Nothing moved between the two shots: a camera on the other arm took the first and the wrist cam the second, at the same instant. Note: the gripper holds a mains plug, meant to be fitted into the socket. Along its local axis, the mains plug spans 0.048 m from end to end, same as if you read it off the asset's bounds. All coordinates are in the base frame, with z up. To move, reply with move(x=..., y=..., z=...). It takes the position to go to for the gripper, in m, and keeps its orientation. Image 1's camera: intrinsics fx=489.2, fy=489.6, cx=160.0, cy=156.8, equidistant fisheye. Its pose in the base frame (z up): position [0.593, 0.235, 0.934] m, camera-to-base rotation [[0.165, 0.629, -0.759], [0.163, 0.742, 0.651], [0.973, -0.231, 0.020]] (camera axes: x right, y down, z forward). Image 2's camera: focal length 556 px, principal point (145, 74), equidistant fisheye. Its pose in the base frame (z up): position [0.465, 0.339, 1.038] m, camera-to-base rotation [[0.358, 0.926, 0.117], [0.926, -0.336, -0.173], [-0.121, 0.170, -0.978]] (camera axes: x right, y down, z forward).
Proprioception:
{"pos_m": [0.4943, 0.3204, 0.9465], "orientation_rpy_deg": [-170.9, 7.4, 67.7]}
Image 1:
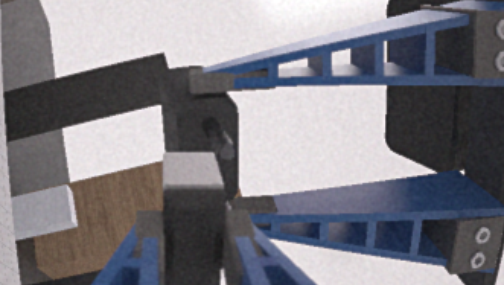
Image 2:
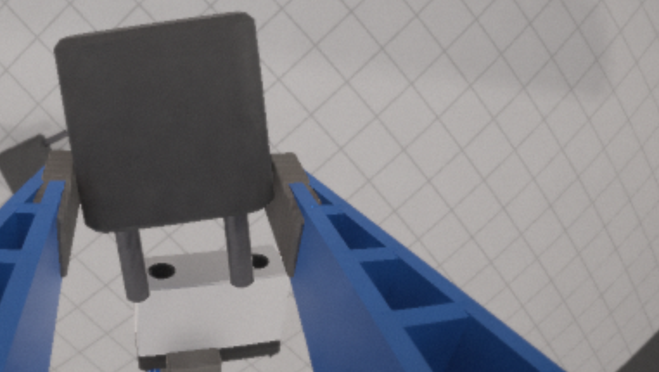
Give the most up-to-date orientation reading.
[-170.9, 7.4, 67.7]
